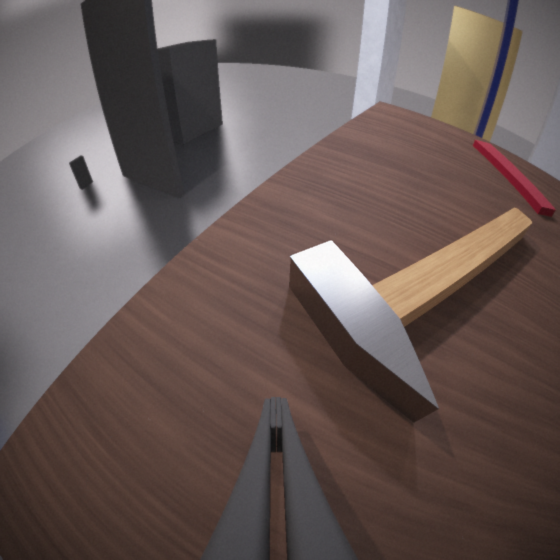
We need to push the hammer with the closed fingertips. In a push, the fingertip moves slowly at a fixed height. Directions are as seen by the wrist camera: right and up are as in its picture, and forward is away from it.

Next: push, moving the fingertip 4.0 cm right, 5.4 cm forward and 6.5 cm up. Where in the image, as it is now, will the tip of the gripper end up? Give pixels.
[340, 270]

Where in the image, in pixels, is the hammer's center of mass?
[372, 307]

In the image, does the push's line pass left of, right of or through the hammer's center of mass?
Left of it

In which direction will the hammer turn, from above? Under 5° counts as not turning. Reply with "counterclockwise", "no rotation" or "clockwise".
clockwise

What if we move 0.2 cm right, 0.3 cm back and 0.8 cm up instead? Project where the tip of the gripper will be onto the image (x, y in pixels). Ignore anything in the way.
[280, 397]

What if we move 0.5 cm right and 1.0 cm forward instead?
[286, 400]

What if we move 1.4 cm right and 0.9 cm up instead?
[306, 390]
